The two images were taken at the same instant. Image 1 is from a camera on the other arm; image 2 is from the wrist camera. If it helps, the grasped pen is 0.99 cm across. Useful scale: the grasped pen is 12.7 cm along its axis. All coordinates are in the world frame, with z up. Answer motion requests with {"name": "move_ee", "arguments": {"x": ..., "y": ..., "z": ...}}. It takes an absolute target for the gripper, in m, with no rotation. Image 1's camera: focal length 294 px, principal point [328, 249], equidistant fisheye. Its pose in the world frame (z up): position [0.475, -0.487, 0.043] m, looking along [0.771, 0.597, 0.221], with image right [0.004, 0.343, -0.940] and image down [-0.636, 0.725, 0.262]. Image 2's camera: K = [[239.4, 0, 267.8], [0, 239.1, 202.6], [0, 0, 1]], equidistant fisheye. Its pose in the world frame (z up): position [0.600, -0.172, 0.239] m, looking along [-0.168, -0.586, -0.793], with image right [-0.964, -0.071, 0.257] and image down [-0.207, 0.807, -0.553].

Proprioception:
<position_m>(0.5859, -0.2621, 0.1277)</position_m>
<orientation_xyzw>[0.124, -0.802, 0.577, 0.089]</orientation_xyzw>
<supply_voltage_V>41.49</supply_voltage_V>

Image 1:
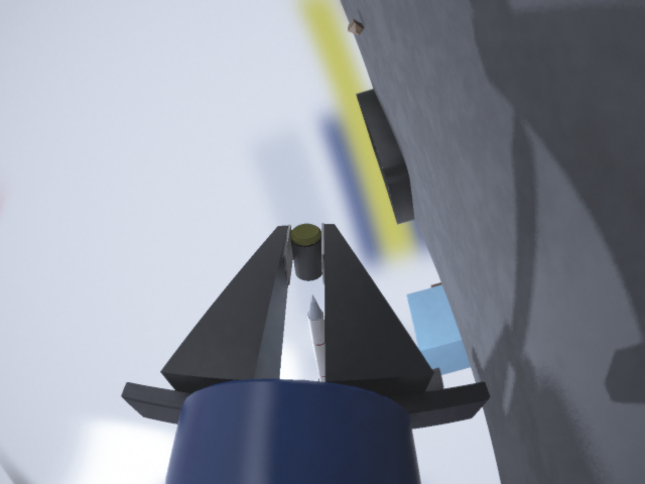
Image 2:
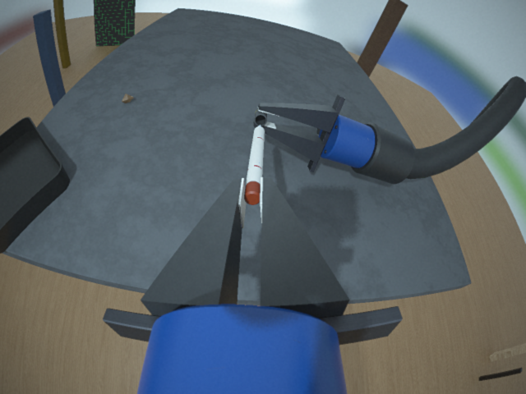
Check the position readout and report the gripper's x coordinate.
0.5859 m

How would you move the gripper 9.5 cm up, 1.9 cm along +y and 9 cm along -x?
{"name": "move_ee", "arguments": {"x": 0.4959, "y": -0.2431, "z": 0.2227}}
